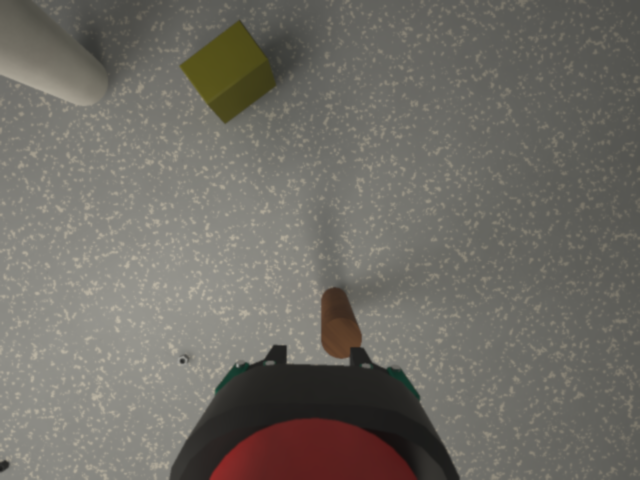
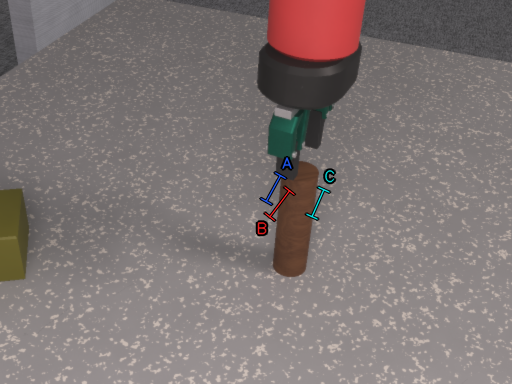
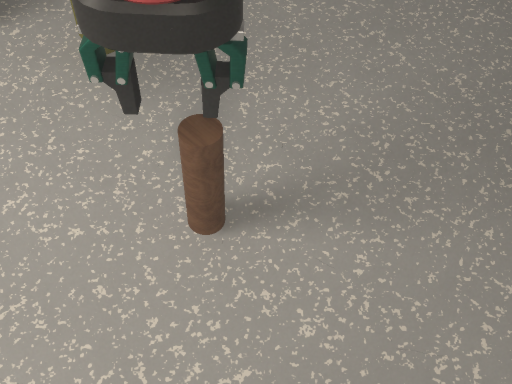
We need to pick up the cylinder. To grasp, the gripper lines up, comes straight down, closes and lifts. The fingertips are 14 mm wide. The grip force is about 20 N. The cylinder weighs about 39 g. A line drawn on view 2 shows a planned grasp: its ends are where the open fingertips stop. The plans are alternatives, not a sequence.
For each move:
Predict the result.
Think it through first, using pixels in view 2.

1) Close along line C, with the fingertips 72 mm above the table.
Open fingertips: (311, 216) and (323, 189)
Way in: clear.
The fingers overlap it by 27 mm from their tips.
They only catch its edge, so the first finger pushes it aside.
Answer: A finger catches its edge, and pushes it aside.

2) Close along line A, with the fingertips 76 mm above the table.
Open fingertips: (266, 201) and (280, 175)
Way in: clear.
The fingers overlap it by 23 mm from their tips.
They only catch its edge, so the first finger pushes it aside.
Answer: A finger catches its edge, and pushes it aside.
